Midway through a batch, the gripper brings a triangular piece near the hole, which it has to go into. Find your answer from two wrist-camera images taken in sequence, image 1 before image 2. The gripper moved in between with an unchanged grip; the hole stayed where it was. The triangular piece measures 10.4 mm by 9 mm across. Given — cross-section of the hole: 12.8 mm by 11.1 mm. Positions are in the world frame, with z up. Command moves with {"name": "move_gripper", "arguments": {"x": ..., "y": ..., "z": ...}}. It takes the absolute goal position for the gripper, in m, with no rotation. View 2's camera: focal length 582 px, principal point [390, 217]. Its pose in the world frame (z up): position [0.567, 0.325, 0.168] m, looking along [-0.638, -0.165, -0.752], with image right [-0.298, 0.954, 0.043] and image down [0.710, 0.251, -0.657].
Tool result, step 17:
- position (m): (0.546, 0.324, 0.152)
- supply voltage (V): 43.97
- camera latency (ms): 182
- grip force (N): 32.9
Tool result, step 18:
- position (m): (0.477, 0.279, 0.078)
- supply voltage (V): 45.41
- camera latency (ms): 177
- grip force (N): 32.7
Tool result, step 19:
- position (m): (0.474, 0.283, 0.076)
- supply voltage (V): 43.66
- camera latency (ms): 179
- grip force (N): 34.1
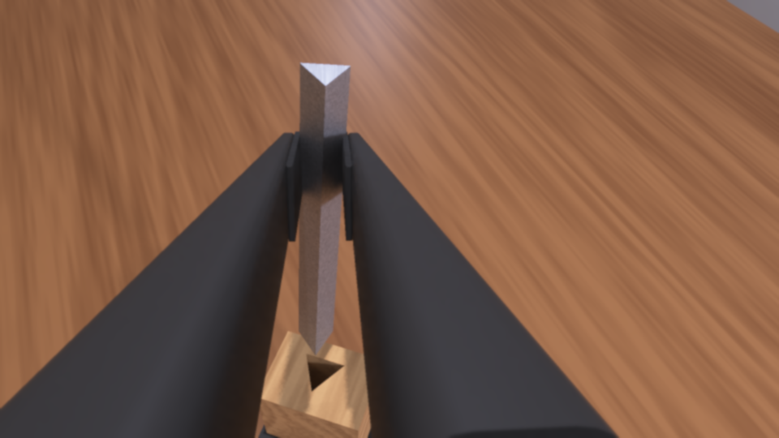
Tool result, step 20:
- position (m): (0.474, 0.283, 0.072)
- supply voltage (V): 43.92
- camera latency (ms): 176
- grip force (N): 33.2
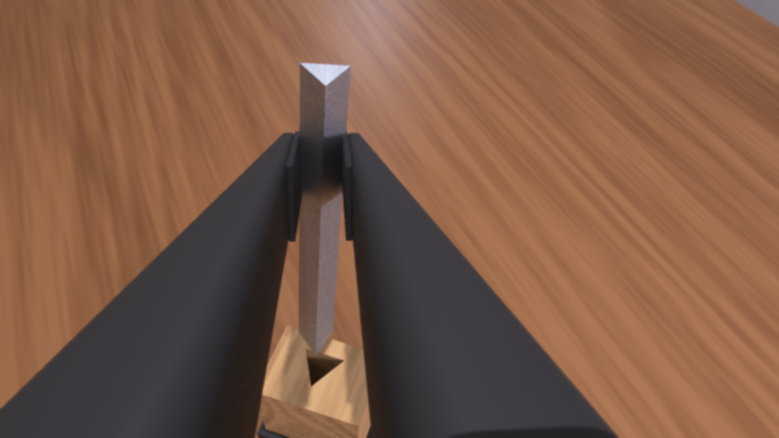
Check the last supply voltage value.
43.92 V

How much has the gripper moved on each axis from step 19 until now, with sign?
(0.000, 0.000, -0.004)

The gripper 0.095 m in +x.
{"name": "move_gripper", "arguments": {"x": 0.569, "y": 0.283, "z": 0.072}}
